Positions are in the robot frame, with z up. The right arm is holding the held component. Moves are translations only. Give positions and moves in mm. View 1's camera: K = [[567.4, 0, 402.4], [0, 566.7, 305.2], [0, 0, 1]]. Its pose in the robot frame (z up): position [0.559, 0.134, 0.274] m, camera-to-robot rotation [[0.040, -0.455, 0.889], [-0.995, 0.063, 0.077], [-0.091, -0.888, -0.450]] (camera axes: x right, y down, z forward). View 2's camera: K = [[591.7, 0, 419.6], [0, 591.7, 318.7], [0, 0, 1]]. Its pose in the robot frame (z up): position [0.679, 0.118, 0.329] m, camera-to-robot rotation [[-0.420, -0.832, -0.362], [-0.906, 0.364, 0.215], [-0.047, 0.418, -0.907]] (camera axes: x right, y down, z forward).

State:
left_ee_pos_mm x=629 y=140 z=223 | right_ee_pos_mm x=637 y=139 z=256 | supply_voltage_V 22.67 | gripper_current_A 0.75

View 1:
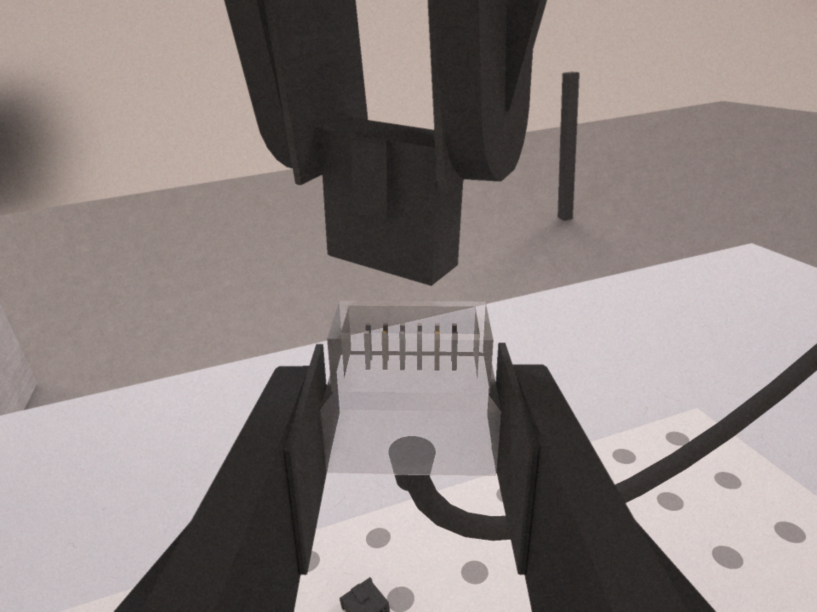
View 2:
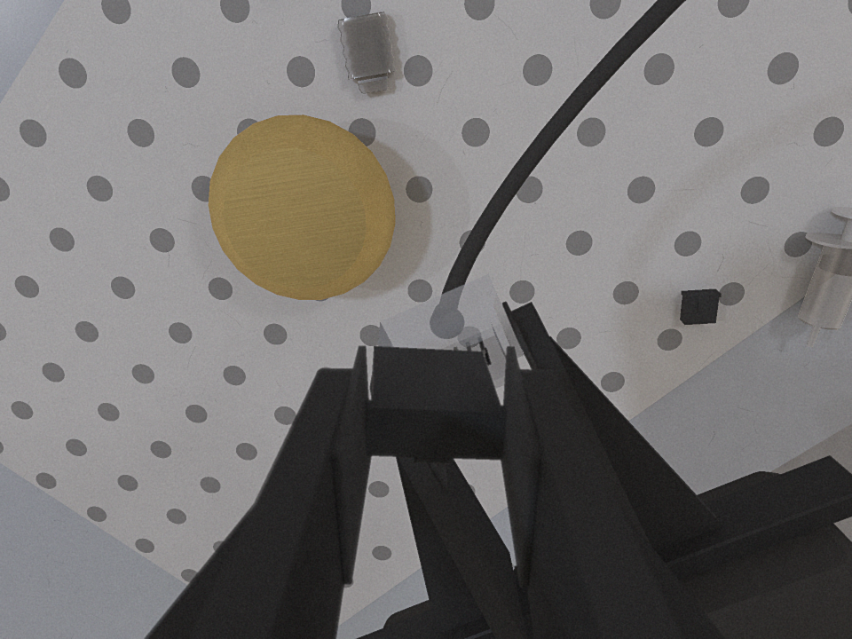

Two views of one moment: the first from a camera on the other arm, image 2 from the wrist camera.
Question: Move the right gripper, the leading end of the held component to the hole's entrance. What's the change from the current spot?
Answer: x=-7 y=-2 z=-6
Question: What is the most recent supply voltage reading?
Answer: 22.67 V
